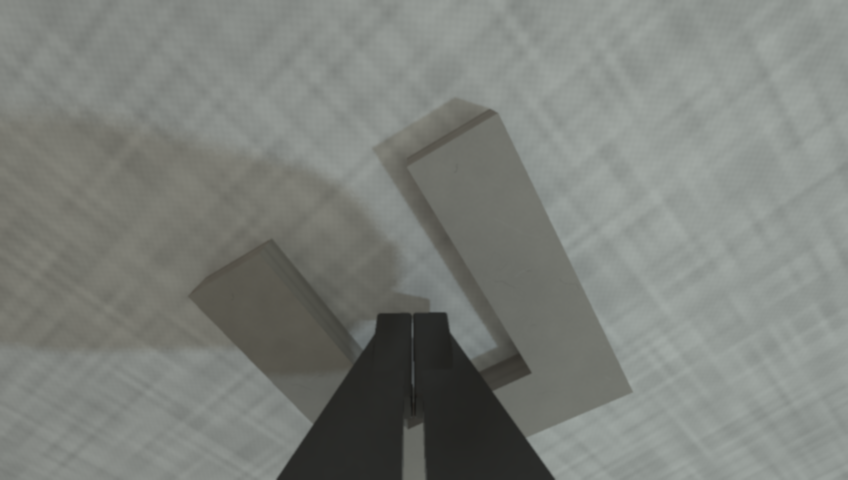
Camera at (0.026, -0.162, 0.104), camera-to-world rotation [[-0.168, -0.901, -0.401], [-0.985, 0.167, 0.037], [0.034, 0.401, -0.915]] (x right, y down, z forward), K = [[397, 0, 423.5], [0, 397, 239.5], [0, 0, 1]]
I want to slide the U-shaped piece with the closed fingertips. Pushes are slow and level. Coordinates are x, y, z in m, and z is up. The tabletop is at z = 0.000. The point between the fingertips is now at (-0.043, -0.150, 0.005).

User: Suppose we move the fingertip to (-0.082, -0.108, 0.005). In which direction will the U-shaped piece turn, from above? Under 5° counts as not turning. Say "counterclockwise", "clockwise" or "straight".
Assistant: counterclockwise
